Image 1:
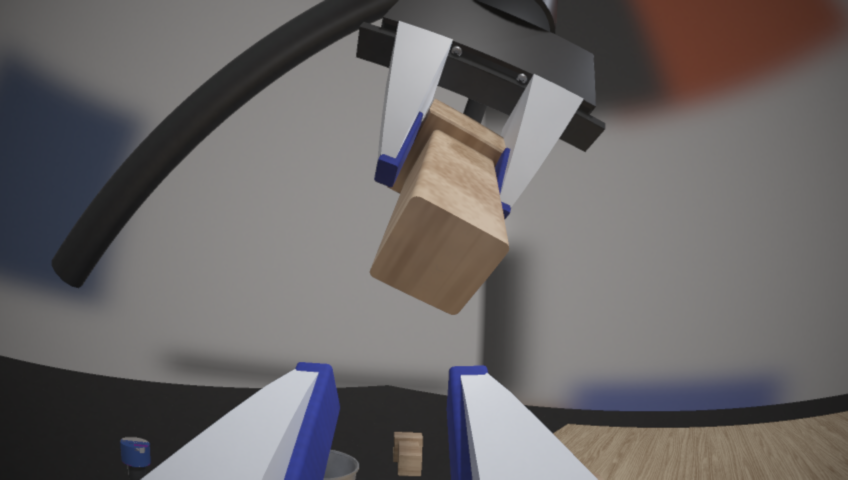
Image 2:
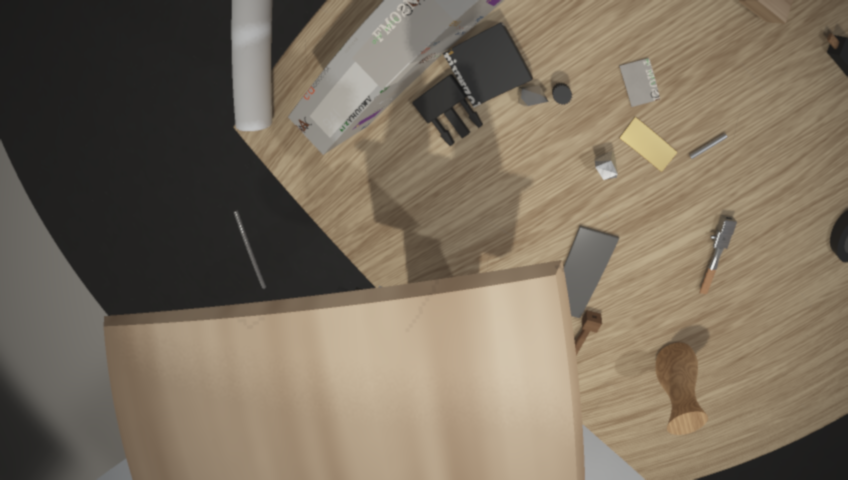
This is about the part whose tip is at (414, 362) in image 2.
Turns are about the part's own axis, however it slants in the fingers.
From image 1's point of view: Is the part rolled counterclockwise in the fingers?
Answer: No
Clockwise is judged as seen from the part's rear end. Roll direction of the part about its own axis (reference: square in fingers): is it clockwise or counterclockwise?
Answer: Counterclockwise
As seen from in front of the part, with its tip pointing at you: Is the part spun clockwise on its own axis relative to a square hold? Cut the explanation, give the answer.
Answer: Yes
